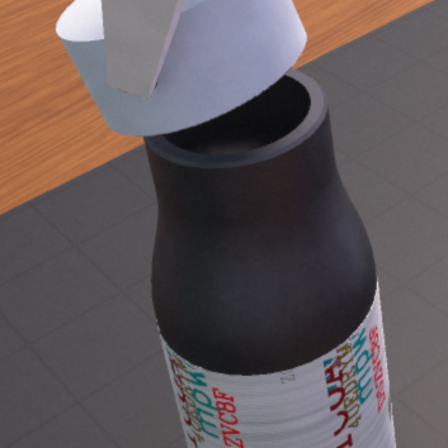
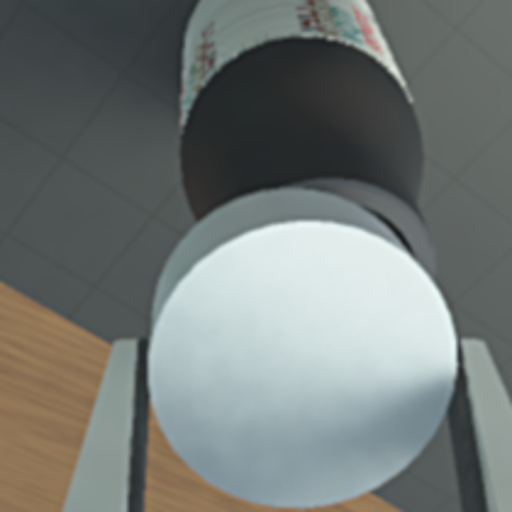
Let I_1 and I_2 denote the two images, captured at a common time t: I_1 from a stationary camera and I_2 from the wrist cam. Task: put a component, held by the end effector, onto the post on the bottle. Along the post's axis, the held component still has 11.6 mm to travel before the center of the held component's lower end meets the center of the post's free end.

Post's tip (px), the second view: [323, 282]
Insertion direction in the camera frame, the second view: [-0.02, -0.57, 0.82]
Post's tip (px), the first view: [235, 109]
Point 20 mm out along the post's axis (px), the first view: [218, 15]
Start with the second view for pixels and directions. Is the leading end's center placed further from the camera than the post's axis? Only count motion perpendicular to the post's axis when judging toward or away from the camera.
No
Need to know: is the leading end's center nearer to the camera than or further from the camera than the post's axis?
Nearer
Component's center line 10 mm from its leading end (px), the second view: [295, 346]
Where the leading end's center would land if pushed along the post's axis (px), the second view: [281, 275]
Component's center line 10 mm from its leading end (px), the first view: [183, 26]
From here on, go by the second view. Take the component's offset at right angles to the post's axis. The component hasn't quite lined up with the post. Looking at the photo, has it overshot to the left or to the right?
It has overshot to the left.
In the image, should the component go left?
No
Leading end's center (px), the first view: [206, 74]
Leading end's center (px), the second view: [287, 320]
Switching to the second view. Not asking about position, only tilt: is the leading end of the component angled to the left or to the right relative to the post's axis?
Left
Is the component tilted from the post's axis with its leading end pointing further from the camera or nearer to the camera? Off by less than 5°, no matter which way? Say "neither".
Further
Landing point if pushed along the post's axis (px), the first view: [217, 128]
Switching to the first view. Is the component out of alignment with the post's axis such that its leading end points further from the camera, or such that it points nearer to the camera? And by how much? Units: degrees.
Nearer, 8°
